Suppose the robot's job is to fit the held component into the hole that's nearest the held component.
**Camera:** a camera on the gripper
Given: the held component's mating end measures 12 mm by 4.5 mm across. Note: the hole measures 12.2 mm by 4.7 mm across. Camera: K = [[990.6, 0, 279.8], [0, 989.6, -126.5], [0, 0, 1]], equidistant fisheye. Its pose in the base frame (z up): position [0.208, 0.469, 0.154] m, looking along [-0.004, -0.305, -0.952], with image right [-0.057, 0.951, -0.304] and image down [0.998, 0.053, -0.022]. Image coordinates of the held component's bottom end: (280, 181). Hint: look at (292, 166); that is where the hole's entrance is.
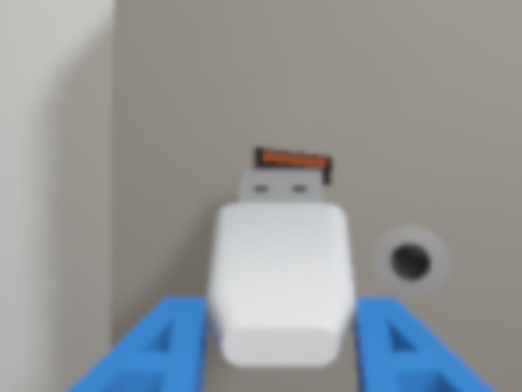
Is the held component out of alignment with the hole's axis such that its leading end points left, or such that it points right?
left
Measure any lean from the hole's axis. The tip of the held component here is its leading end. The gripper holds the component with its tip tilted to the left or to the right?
The tip is tilted to the left.
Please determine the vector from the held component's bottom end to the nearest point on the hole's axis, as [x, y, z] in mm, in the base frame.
[-1.8, 1.0, 0.0]
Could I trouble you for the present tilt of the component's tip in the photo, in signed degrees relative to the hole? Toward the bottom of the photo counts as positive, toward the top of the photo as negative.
-15°
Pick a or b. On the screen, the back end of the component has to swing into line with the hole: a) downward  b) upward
b
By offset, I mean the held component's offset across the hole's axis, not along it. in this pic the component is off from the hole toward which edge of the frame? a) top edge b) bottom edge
b
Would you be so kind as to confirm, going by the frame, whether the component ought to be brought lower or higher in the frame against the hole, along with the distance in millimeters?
Higher, 1.7 mm
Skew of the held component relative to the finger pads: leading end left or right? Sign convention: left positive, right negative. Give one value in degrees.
0
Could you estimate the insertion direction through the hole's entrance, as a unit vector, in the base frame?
[0.00, 0.00, -1.00]
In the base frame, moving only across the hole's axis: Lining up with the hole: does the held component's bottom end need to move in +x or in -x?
-x
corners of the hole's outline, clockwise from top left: (253, 146), (332, 156), (331, 186), (252, 176)
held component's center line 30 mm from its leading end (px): (280, 309)
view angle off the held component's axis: 32°
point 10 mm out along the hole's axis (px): (271, 184)
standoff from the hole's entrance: 2.4 mm
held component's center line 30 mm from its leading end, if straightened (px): (203, 247)
